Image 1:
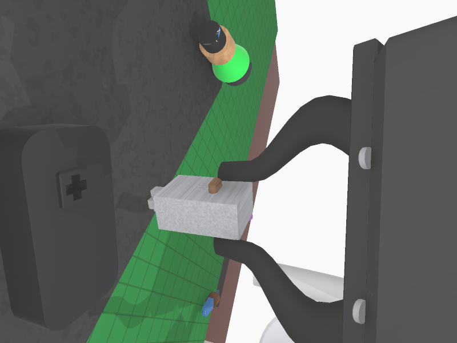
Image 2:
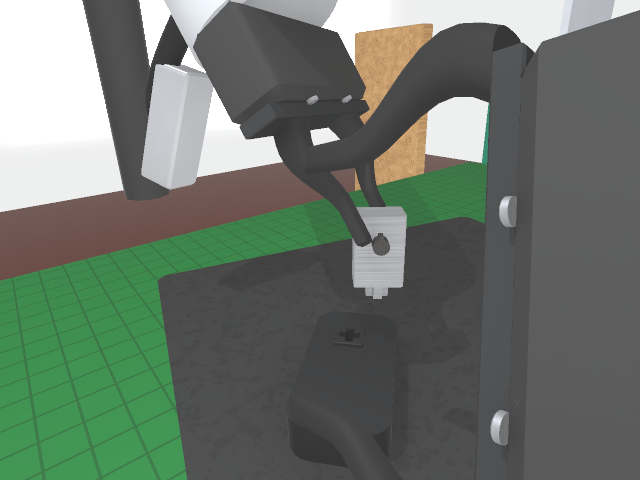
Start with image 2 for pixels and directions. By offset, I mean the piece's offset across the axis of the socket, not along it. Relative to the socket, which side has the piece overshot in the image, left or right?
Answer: Right

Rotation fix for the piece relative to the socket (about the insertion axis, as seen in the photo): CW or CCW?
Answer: CW

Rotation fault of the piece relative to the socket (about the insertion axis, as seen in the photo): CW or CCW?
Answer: CCW

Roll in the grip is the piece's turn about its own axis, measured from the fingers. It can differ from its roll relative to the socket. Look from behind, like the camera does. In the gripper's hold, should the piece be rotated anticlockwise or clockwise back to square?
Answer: It should be rotated clockwise by 26 degrees.

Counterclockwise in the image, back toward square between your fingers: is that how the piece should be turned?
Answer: No

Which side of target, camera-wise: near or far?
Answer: Near.

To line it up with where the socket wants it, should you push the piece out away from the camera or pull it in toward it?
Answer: Push out

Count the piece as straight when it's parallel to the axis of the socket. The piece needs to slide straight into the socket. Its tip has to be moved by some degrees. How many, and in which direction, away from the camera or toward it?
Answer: 2 degrees, away from the camera.

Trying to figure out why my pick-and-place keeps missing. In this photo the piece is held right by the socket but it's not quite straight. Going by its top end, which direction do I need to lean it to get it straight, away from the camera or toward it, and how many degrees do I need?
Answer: Toward the camera, 2°

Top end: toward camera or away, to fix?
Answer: toward
